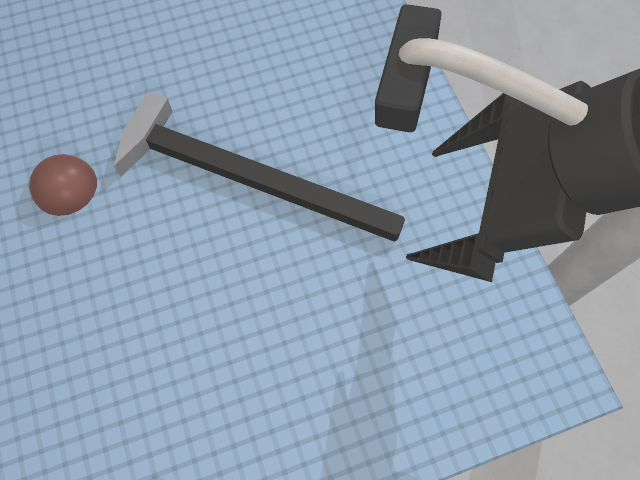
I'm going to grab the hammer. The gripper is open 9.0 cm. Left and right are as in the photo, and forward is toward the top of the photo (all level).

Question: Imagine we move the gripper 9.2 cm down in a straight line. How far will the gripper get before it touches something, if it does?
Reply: About 7.1 cm
